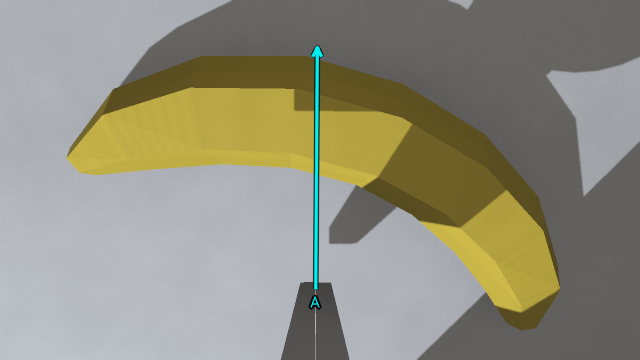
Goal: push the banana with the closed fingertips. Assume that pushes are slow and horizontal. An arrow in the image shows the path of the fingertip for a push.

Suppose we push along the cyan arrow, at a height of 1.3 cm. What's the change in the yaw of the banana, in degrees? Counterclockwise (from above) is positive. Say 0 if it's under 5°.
-21
